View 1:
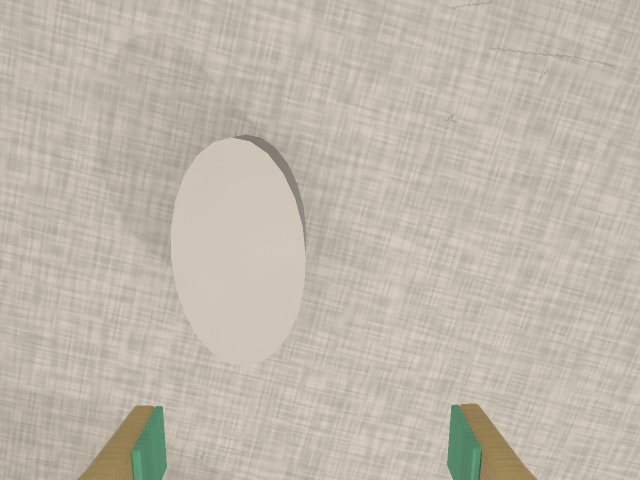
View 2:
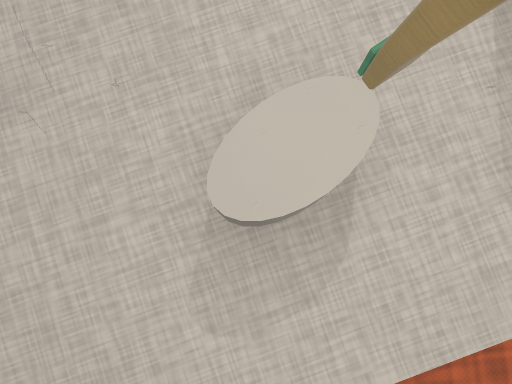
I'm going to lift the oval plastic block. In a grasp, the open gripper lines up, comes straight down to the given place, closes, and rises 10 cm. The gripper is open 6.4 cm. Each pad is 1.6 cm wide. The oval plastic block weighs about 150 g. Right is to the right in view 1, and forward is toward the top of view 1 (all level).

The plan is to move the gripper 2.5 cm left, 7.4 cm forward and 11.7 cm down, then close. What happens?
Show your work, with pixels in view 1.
Open fingertips: [169, 108] and [323, 110]
Their height above the table: 2.0 cm
Way in: clear.
Between the pads: nothing. They close 0.3 cm to the side of it.
Answer: The fingers miss it, and close on air.

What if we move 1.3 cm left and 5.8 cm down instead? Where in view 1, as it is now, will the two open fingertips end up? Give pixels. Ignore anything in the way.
[174, 332] and [365, 332]

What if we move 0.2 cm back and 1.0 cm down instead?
[177, 417] and [437, 416]

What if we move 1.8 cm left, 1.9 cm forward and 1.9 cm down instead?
[106, 324] and [361, 323]

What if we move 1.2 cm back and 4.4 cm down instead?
[206, 386] and [409, 385]
